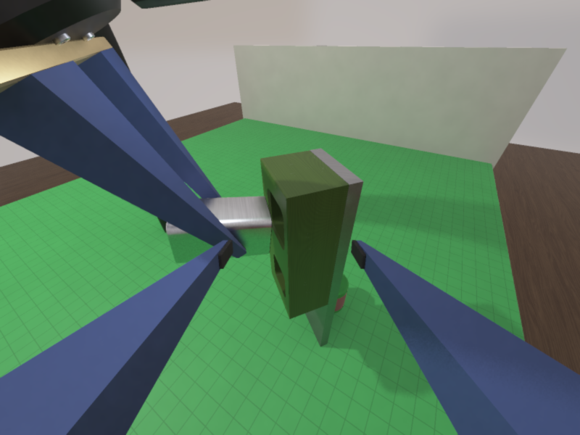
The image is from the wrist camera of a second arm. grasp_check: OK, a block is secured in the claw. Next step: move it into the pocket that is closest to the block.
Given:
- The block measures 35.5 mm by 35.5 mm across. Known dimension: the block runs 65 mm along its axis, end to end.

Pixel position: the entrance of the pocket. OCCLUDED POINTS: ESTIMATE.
(275, 219)

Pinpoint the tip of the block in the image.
(267, 224)

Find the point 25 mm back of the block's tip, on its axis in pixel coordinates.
(234, 226)

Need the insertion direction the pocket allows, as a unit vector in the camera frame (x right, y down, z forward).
[0.93, -0.23, 0.28]

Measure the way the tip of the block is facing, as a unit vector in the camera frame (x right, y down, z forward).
[0.96, -0.06, 0.27]

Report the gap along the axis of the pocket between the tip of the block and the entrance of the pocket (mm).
7.2

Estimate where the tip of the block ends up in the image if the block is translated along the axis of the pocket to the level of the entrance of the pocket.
(275, 222)

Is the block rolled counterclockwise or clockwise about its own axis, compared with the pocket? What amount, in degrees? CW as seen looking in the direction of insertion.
2 degrees clockwise

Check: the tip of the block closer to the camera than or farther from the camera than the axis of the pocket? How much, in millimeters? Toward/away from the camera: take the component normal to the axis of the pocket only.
Hard to tell from this view: probably between 8.0 mm closer and 8.0 mm farther. I'd look again from closer, or from another side.

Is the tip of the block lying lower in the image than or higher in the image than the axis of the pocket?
lower

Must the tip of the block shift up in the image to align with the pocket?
yes

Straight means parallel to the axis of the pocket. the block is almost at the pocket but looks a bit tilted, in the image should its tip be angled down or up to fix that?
its tip should be angled up.

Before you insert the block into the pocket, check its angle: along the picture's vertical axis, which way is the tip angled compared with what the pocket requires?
Down

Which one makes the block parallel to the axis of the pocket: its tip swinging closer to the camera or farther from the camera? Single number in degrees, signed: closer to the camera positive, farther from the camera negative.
0
